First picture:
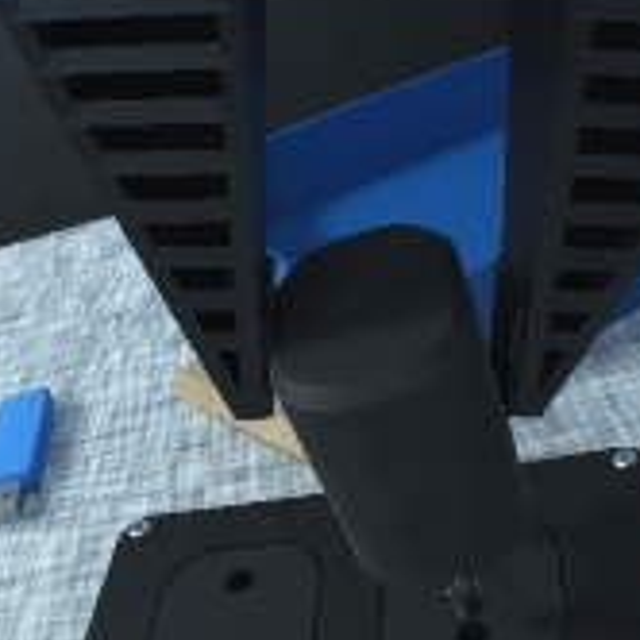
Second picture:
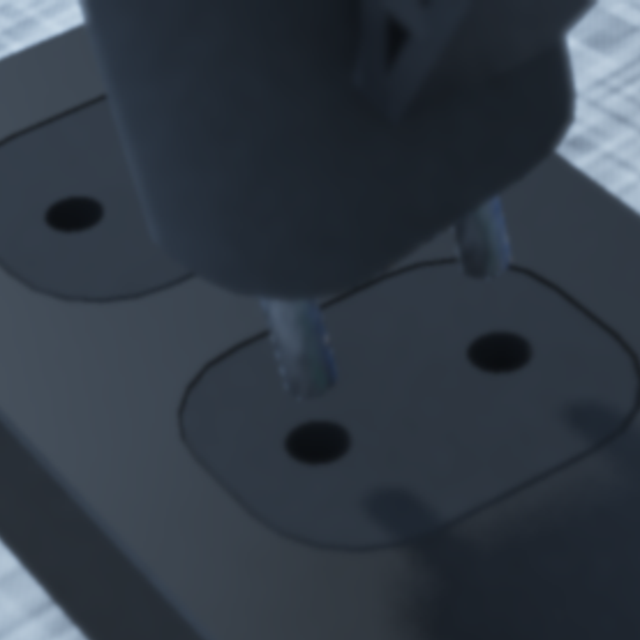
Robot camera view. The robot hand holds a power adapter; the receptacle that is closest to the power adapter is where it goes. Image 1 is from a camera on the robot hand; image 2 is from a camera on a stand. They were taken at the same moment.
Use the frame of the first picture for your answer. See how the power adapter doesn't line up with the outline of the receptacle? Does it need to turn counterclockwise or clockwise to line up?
clockwise

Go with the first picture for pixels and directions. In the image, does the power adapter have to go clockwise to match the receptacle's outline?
Yes.

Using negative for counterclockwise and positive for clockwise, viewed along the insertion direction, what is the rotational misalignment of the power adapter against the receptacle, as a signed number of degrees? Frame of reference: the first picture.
-4.3°

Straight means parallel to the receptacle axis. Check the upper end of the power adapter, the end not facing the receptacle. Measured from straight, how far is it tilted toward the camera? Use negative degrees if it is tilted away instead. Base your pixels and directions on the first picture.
6.4°

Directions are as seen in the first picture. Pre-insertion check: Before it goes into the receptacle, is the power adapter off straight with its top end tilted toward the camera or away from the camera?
Its top end is tilted 6.4° toward the camera.

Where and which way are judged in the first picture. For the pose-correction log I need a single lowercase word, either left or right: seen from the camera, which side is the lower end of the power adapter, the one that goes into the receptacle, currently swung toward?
right

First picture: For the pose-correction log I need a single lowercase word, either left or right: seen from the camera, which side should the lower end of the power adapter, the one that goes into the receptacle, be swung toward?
left
